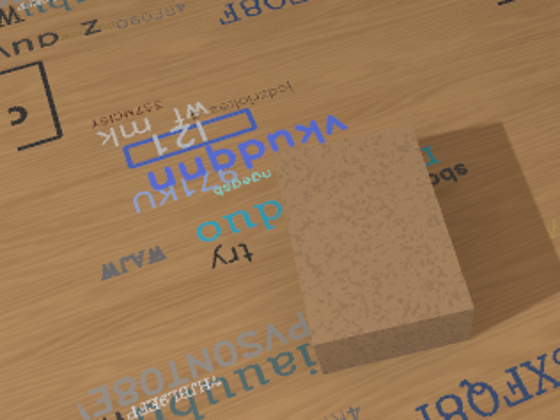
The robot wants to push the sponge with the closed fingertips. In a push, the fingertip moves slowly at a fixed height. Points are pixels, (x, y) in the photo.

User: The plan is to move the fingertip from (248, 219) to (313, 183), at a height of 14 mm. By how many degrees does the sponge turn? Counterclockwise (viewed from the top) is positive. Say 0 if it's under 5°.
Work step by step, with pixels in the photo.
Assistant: In the photo, it goes mostly right.
The center of mass is at (369, 245).
The push's line passes above the center of mass.
Pushing right, above the center of mass, turns it clockwise.
Answer: -21
